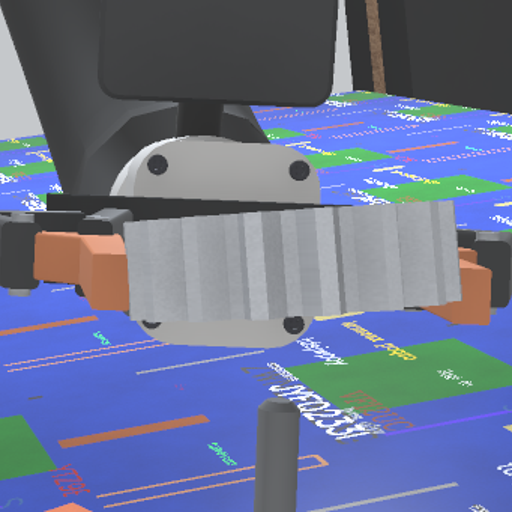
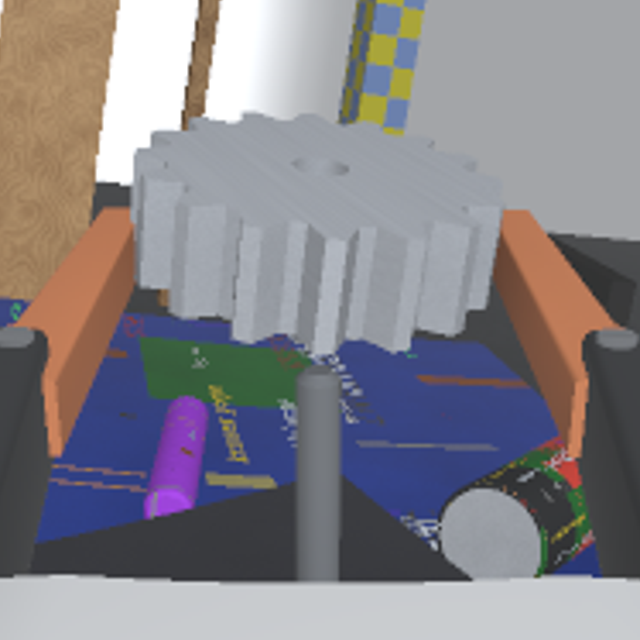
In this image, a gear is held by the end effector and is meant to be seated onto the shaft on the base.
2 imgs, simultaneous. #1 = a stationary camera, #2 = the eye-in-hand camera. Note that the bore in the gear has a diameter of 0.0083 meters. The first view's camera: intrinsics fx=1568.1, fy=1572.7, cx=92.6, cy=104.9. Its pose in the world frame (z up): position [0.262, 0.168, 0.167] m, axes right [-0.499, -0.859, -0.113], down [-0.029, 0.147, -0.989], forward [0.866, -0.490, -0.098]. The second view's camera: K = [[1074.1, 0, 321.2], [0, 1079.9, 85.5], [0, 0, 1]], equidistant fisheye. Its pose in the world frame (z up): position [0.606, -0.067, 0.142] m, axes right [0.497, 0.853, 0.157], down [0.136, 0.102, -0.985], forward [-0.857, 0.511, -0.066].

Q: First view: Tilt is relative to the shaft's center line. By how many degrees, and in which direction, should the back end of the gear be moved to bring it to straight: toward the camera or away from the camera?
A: 5°, toward the camera

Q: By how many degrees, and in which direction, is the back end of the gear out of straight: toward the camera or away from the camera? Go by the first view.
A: 5°, away from the camera

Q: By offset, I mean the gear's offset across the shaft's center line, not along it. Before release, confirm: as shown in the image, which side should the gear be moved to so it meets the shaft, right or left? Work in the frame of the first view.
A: Left

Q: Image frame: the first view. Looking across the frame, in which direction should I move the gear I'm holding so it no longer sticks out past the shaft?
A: To the left.

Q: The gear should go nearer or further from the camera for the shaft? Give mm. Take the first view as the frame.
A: Further, 2.8 mm.

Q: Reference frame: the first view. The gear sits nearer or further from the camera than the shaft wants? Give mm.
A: Nearer, 2.8 mm.

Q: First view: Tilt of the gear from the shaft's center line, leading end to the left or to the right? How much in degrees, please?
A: Right, 7°

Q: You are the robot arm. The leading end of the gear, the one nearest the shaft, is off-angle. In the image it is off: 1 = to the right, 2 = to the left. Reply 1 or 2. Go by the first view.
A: 1

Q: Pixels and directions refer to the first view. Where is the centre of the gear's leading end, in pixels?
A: x=294, y=308

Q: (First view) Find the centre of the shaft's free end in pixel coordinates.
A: x=279, y=400

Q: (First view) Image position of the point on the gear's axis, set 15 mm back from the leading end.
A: x=287, y=218

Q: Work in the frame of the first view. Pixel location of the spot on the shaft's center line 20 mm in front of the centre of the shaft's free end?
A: x=284, y=281

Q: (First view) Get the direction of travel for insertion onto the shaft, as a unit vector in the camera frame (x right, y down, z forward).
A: [-0.04, 1.00, 0.01]

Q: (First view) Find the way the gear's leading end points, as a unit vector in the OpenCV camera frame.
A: [0.07, 0.99, -0.09]

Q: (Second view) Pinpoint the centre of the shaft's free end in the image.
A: x=318, y=370

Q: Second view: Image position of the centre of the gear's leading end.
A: x=309, y=266

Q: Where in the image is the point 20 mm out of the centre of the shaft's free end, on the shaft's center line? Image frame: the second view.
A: x=318, y=246

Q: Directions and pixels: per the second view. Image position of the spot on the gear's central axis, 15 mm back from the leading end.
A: x=320, y=173

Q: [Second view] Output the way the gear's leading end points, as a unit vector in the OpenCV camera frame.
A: [-0.11, 0.96, 0.25]

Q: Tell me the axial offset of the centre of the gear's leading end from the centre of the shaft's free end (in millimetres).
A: 15.8 mm

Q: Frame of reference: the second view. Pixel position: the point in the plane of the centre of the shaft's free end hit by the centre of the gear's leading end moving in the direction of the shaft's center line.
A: x=309, y=362

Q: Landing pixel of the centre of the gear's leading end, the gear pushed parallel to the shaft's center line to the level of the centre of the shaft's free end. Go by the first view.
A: x=290, y=404

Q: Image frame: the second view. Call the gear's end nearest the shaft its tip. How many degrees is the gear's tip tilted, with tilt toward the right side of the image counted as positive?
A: -6°

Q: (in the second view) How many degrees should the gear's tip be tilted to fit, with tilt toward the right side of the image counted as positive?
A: 6°

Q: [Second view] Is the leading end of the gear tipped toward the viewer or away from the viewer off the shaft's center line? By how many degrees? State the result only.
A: Away, 6°

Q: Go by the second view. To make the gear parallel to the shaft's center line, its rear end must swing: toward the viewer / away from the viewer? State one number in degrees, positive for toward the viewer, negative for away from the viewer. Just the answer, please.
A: -6

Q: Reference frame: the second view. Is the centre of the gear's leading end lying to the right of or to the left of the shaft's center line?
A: Left

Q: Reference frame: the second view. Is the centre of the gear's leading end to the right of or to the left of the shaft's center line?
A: Left
